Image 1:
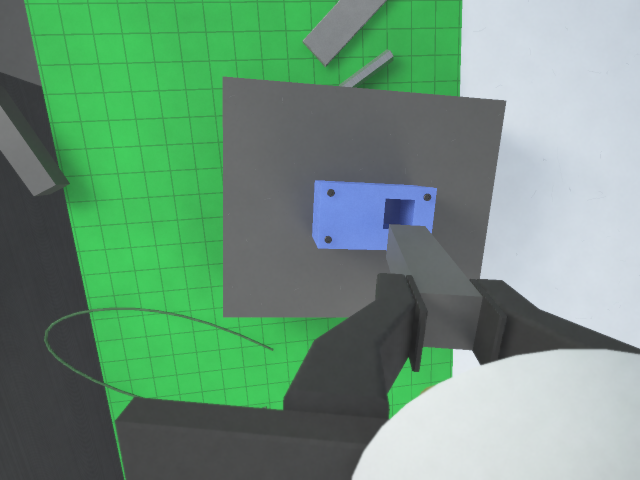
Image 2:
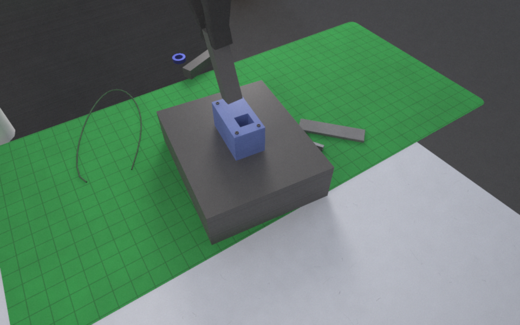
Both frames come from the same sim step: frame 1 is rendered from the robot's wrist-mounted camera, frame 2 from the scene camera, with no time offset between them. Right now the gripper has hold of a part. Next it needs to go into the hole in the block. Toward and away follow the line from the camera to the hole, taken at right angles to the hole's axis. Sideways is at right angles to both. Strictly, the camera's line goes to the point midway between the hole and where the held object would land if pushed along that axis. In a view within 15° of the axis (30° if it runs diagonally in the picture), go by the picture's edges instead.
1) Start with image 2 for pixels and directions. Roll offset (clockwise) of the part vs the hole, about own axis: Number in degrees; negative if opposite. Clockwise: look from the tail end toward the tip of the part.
-1

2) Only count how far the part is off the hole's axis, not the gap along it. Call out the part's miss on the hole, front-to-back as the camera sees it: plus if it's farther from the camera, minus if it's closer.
+2 mm

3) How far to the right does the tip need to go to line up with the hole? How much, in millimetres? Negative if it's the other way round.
12

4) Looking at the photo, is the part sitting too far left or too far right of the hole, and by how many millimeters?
Too far left, 12 mm

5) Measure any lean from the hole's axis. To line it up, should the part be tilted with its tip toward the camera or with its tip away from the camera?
Tilt it 8° with its tip away from the camera.

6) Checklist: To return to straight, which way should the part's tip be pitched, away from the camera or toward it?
The tip should be pitched 8° away from the camera.
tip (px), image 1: [405, 241]
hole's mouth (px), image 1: [398, 214]
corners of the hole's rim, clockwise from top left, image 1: [385, 198], [415, 199], [411, 229], [382, 228]
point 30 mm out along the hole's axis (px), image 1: [419, 222]
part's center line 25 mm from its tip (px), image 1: [414, 259]
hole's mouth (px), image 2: [244, 120]
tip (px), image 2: [232, 98]
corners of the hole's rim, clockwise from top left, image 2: [233, 117], [247, 113], [254, 122], [240, 127]
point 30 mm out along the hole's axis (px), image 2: [243, 99]
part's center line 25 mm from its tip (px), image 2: [226, 77]
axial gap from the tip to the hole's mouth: 31 mm
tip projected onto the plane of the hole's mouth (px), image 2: [233, 119]
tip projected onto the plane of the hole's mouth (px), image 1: [386, 231]
